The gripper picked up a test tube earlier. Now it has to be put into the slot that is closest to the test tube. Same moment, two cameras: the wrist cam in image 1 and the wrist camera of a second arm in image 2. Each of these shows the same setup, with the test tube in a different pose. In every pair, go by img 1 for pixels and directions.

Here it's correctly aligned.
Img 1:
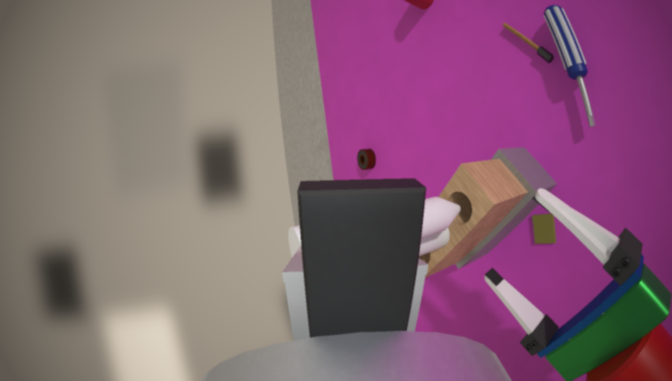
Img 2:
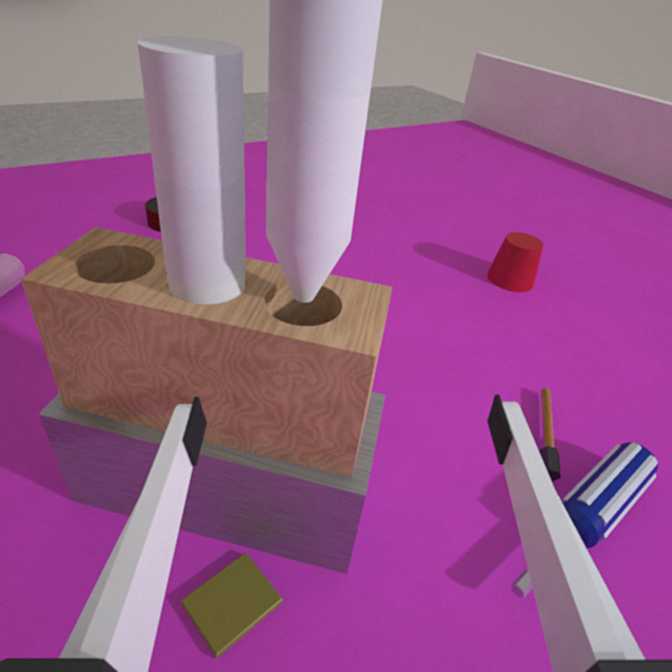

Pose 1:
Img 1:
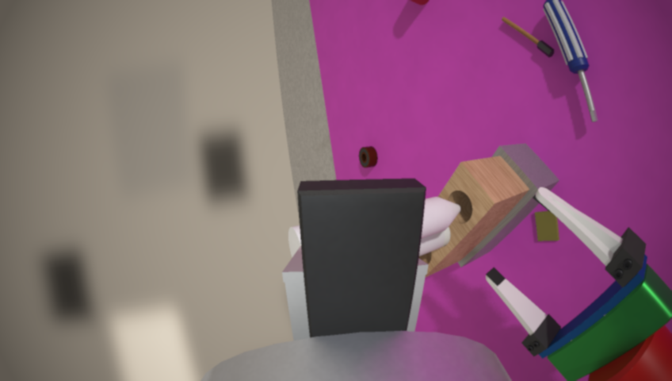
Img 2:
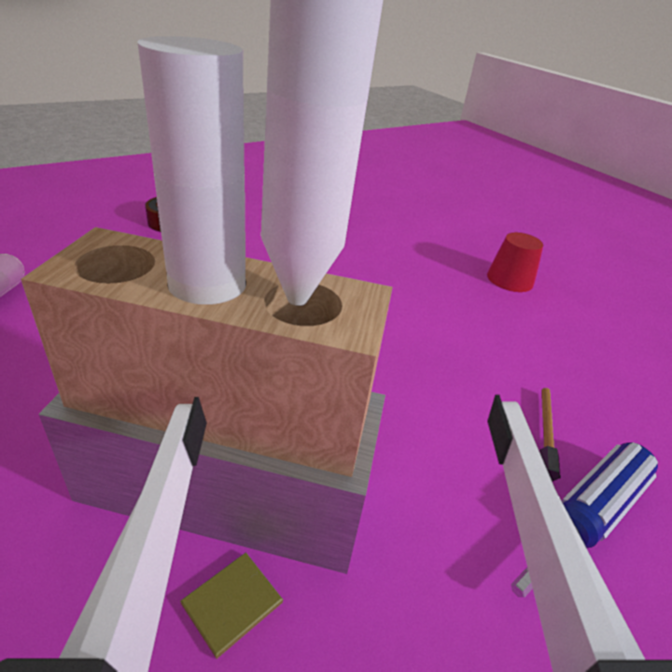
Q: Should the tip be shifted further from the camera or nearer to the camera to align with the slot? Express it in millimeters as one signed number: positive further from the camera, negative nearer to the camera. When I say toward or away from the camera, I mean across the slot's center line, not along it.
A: -2.5
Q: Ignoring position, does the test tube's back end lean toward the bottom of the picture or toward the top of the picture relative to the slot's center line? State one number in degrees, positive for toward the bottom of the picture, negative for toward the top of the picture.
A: -1
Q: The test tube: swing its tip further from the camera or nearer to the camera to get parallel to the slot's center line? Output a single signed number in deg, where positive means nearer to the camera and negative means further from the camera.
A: 1
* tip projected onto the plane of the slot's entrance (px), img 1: (457, 208)
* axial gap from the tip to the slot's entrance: 0.2 mm

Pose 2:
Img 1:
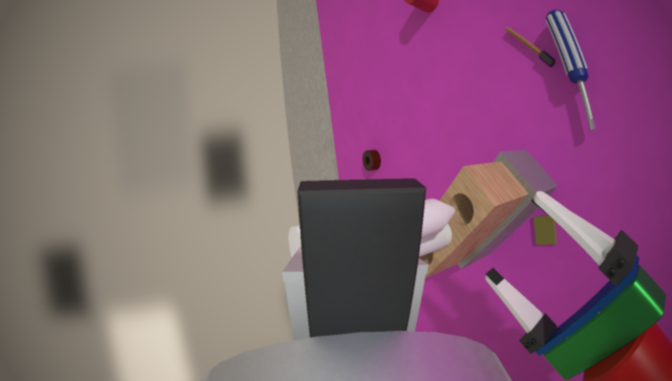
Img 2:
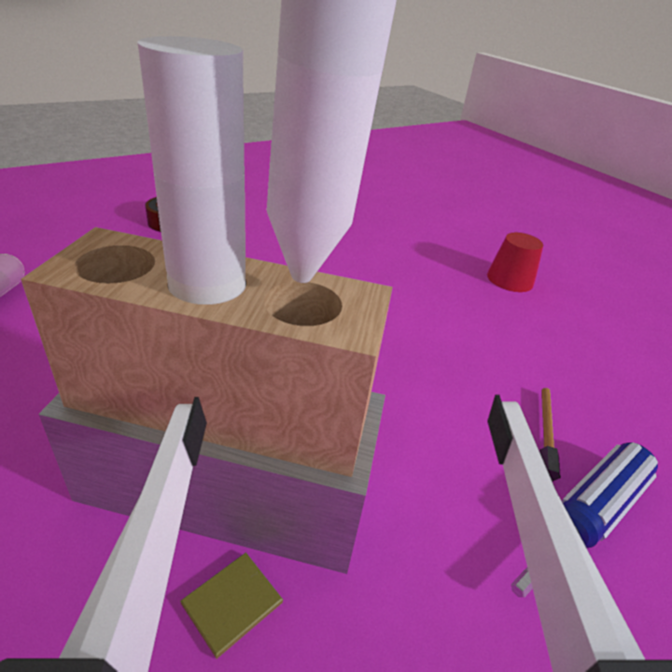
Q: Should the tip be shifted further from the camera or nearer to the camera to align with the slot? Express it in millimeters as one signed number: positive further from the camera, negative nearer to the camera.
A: -2.8
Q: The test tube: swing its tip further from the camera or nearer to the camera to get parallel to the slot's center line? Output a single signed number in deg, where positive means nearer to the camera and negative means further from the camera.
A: 4
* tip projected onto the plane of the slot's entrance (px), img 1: (458, 208)
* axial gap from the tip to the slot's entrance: 8.9 mm
